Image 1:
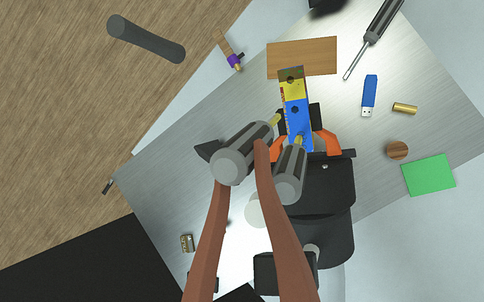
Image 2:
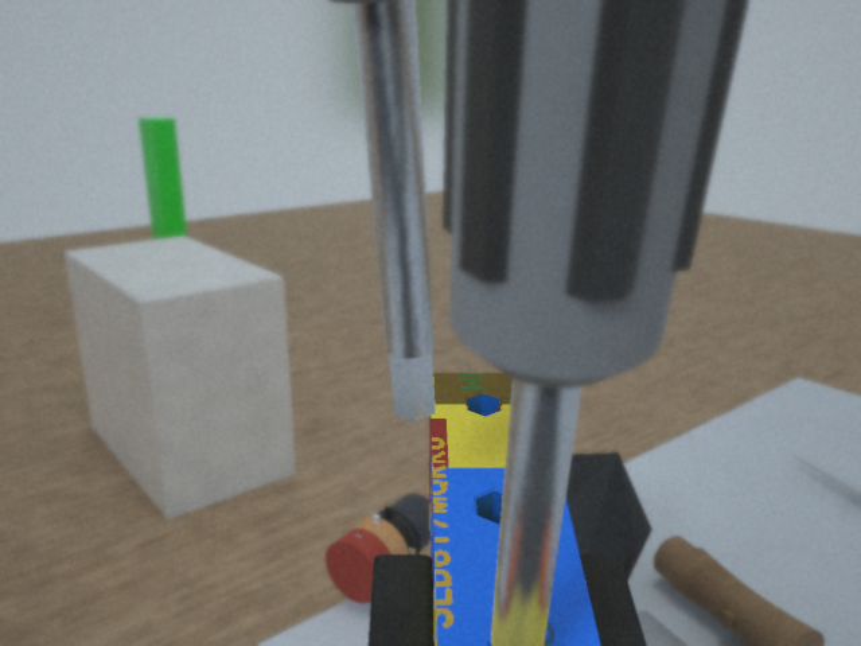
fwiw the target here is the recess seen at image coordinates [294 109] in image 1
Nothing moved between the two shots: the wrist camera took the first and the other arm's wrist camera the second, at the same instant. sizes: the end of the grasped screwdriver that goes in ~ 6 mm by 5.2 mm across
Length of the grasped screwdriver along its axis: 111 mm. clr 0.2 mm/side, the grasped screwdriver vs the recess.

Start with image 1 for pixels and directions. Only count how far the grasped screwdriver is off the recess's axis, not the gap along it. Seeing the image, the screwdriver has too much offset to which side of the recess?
The left
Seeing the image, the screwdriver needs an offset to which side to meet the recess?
The right
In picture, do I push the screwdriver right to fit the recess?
Yes
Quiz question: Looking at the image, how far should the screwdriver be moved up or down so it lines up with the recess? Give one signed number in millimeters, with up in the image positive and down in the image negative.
+2.7 mm
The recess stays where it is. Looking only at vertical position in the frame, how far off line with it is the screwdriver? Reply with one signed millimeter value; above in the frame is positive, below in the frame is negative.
-2.7 mm
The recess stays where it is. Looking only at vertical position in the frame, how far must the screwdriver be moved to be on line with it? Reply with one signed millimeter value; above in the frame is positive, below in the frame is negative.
+2.7 mm
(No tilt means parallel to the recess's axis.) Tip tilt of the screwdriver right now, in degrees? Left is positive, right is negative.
-3.4°
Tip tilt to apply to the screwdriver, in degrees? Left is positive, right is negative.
+3.4°
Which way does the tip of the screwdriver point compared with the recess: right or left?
Right
